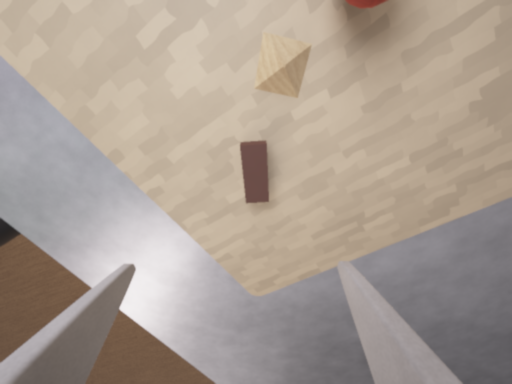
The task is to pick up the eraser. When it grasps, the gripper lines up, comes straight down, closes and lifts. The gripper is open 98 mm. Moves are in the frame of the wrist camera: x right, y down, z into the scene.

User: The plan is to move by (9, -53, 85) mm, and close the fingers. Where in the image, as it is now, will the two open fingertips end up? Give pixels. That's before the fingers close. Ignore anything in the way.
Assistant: (202, 173) and (309, 171)

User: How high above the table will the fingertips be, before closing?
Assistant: 6 mm

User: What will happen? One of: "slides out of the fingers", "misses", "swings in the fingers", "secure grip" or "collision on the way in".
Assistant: secure grip

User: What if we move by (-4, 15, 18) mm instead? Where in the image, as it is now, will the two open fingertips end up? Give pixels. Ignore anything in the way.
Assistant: (147, 281) and (317, 279)

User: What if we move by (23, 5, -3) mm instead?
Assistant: (180, 279) and (390, 277)

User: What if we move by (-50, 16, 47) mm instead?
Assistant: (106, 264) and (241, 262)

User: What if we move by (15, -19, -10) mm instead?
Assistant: (156, 232) and (381, 229)

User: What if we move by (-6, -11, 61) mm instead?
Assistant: (175, 222) and (297, 221)

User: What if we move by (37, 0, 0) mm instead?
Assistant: (211, 266) and (413, 264)

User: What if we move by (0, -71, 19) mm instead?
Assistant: (155, 131) and (324, 129)

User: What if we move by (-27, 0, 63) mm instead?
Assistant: (150, 236) and (271, 235)
